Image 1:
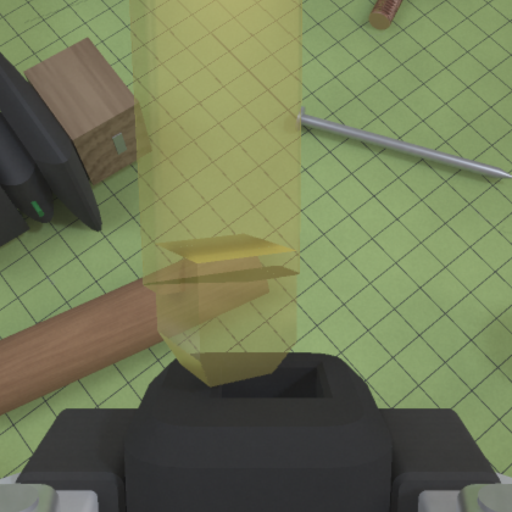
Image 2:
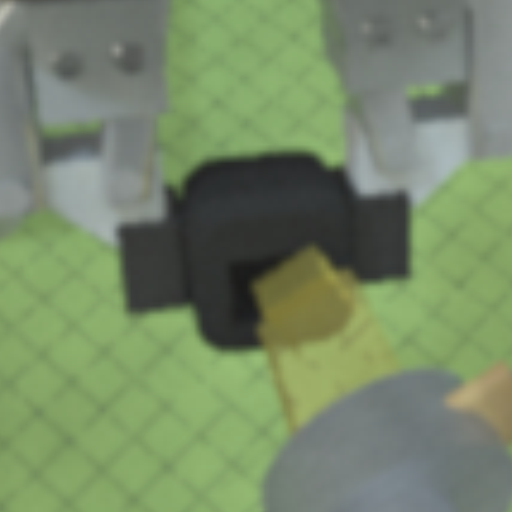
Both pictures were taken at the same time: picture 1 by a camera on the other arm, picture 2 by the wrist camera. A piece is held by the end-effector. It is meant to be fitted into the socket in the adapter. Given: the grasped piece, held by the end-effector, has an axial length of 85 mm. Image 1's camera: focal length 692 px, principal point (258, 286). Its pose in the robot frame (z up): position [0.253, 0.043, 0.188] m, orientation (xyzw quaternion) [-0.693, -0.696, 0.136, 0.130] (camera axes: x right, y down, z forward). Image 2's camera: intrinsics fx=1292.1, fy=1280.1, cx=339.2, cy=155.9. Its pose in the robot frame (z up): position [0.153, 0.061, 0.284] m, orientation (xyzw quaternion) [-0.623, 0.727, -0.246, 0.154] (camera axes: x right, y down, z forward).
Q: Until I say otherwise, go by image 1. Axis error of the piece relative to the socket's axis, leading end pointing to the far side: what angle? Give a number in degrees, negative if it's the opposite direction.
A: 3

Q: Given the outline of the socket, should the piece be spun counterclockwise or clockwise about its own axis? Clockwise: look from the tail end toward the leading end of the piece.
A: Clockwise

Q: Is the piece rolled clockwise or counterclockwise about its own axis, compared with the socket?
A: Counterclockwise
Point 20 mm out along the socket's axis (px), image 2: (290, 368)
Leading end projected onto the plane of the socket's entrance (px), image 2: (296, 274)
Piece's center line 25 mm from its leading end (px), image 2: (333, 367)
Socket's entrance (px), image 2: (267, 292)
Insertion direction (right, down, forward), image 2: [-0.19, -0.39, 0.90]

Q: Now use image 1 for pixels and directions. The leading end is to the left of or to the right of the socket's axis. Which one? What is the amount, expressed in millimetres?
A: 4 mm left

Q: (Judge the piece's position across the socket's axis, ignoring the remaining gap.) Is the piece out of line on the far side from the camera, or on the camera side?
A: On the camera side, 2 mm.

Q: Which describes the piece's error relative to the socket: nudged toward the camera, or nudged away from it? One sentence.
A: It's nudged toward the camera.
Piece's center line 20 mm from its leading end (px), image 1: (221, 156)
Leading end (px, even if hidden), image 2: (298, 280)
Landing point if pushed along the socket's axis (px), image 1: (225, 385)
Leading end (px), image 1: (225, 368)
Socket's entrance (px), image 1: (270, 377)

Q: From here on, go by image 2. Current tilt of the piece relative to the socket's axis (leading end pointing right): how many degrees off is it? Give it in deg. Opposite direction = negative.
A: -1
